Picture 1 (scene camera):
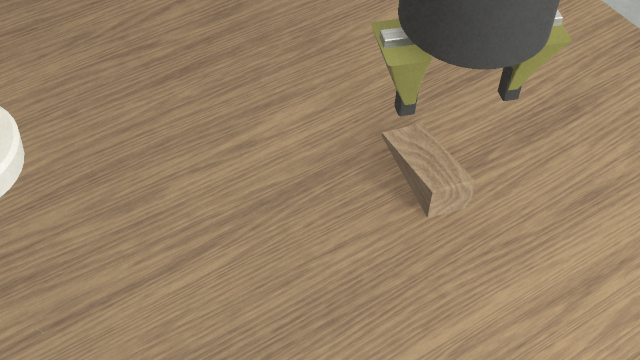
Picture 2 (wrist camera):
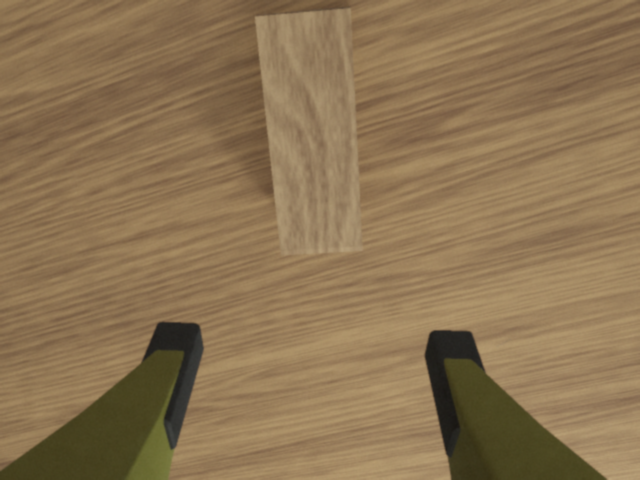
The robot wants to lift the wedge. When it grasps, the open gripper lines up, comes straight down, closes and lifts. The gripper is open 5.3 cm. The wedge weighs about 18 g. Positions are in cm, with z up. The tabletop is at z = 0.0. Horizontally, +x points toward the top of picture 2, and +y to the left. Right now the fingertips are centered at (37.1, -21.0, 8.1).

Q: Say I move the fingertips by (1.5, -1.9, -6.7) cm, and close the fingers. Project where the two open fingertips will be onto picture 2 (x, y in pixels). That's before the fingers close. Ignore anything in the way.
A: (295, 157) and (452, 162)

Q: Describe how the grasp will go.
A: A finger hits the wedge on the way in.
